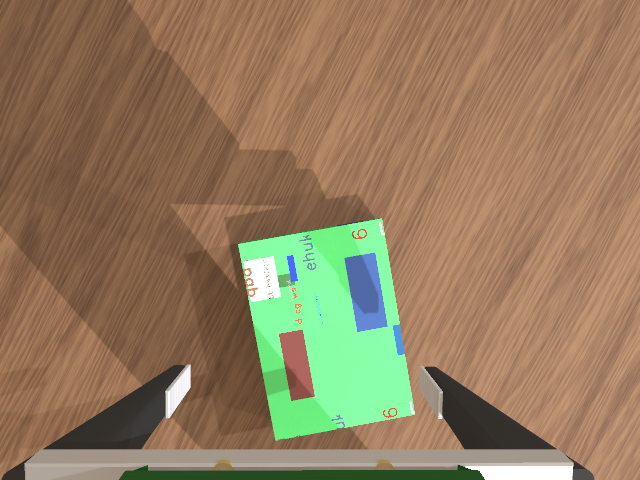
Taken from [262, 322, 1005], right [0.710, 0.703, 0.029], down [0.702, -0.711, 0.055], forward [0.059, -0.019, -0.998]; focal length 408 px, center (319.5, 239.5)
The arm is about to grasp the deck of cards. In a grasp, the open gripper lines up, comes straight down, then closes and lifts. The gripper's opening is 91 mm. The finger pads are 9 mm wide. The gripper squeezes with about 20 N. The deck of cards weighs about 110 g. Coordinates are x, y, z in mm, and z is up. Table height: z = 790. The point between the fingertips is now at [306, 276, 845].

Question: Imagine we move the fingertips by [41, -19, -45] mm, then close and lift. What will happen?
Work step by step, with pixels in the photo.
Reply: Open fingertips: [247, 423] and [424, 423]
Their height above the table: 10 mm
Way in: clear.
The fingers overlap it by 9 mm from their tips.
They meet a corner or a slope.
That's too steep for friction to hold.
Answer: It slips out as the fingers close.

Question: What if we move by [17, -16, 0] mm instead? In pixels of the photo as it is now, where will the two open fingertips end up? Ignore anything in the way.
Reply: [194, 433] and [420, 433]

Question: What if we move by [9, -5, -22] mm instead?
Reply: [210, 378] and [410, 379]

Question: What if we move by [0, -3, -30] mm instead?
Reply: [204, 355] and [397, 356]

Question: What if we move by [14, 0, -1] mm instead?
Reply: [217, 399] and [442, 399]

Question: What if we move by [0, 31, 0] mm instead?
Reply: [245, 320] and [474, 322]

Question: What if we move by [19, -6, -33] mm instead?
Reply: [229, 385] and [418, 386]

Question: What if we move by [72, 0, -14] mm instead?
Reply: [319, 475] and [523, 475]
